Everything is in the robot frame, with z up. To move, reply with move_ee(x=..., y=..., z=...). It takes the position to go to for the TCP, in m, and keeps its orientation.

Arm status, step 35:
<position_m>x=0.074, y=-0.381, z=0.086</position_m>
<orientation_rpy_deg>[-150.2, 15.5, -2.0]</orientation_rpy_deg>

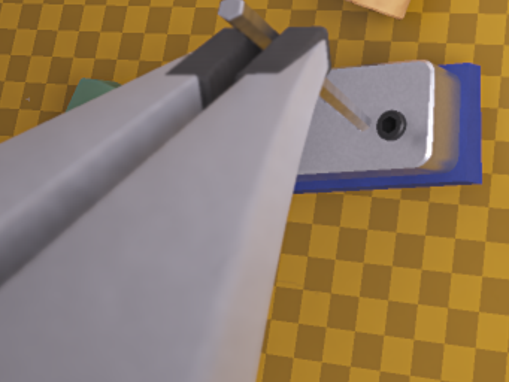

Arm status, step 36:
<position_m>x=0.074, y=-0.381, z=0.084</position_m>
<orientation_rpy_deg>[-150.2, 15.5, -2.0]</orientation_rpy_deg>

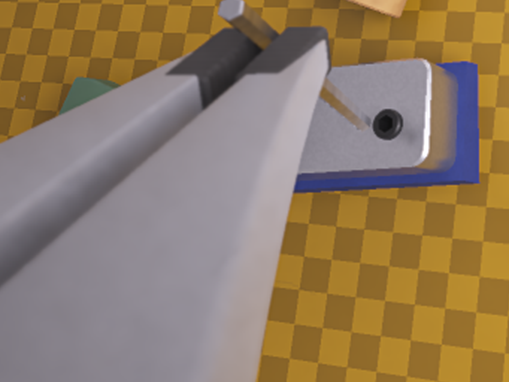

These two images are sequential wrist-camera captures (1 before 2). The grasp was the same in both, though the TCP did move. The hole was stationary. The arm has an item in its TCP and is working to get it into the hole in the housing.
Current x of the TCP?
0.074 m
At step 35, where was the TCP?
x=0.074, y=-0.381, z=0.086
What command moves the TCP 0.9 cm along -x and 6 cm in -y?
move_ee(x=0.065, y=-0.441, z=0.084)
